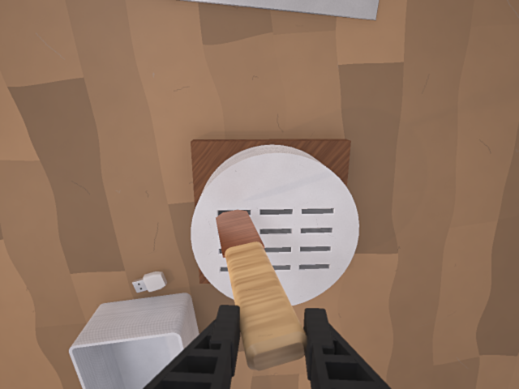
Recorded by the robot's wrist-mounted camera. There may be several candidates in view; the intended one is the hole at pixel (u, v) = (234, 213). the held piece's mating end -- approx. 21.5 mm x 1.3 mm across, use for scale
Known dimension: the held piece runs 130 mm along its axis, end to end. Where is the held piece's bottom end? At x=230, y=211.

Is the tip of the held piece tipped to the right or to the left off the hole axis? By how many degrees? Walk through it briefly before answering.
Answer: Tip at x=230, y=211
50 mm back along its center line: x=240, y=241
If it were straight, that would be at x=226, y=243
The difference has a component of 13.2 px to the right
At about 1.86 px/mm, that's 13.2 / 1.86 = 7.1 mm
Its back end leans asin(7.1 / 50) = 8° that way, so its tip points to the left
Answer: left, 8 degrees
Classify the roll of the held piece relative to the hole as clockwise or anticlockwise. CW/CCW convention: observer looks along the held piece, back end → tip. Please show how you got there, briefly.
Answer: Across its tip, its midline runs from x=222, y=213 to x=237, y=209
Matched to the hole, that would run from x=222, y=211 to x=237, y=210
So it's rolled about 9° anticlockwise
Answer: anticlockwise
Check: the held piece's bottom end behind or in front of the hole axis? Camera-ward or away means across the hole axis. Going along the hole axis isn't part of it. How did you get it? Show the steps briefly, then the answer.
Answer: Tip at x=230, y=211, hole at x=234, y=213
Gap along the axis ≈ 10.1 mm
Pushed straight in, it lands at x=230, y=206
Its miss has a component of 6.1 px toward the viewer
Scale that way ≈ 1.29 px/mm
Offset = 6.1 / 1.29 = 4.7 mm
Answer: in front
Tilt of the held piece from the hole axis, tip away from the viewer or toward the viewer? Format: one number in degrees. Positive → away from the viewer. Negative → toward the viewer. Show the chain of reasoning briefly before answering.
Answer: Tip at x=230, y=211
50 mm back along its center line: x=240, y=241
If it were straight, that would be at x=226, y=243
The difference has a component of 2.8 px toward the viewer
At about 1.69 px/mm, that's 2.8 / 1.69 = 1.7 mm
Its back end leans asin(1.7 / 50) = 2° that way, so its tip points away from the viewer
Answer: 2
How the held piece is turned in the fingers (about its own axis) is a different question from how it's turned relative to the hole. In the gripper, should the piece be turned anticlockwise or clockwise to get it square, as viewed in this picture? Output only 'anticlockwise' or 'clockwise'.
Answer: clockwise
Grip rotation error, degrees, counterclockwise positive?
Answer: +9°
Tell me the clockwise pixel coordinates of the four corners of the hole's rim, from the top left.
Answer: x=217, y=210, x=250, y=210, x=250, y=215, x=217, y=216
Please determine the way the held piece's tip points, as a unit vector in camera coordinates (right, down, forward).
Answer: [-0.20, -0.27, 0.94]
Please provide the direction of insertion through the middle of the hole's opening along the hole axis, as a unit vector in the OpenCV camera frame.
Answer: [-0.06, -0.29, 0.95]
